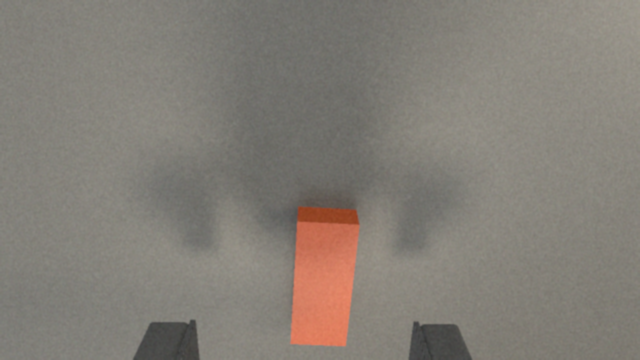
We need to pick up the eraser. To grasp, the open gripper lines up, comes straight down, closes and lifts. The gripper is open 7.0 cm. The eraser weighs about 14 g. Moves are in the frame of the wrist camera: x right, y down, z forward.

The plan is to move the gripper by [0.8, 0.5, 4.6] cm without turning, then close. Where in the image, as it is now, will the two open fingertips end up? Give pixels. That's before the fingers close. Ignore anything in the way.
[245, 312] and [407, 314]

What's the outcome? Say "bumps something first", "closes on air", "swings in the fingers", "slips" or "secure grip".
secure grip

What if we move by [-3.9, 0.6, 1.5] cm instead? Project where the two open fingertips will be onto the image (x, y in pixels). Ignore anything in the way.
[101, 342] and [295, 343]

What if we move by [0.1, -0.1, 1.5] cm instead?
[210, 322] and [404, 323]
